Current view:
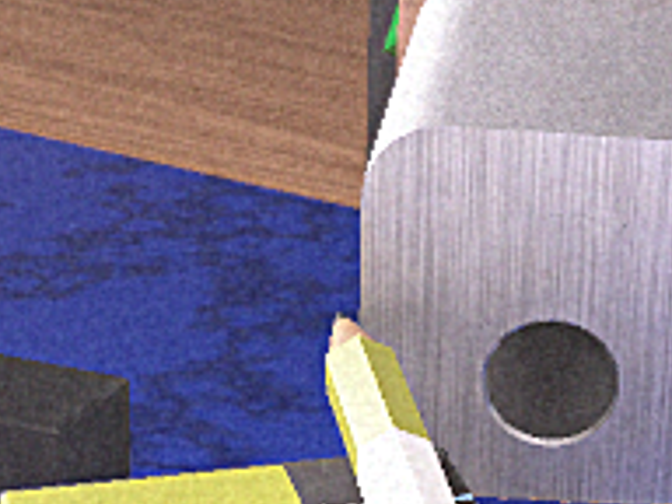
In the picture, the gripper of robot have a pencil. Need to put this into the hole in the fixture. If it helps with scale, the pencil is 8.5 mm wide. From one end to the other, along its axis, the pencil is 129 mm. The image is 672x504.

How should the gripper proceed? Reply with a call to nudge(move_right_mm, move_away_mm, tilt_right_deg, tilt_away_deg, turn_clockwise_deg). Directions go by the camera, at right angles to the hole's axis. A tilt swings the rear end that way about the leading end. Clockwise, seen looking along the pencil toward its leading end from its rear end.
nudge(25.1, 4.1, -17, -1, 0)
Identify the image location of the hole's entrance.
(550, 383)
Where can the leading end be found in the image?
(339, 315)
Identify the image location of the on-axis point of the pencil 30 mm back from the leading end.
(387, 444)
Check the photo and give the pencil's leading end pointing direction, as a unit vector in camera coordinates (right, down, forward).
[-0.29, -0.47, 0.83]
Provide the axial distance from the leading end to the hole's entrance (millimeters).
2.0 mm
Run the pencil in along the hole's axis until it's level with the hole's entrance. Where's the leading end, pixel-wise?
(341, 309)
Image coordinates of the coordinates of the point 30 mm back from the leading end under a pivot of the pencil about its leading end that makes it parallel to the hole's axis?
(303, 431)
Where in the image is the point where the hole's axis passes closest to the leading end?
(550, 390)
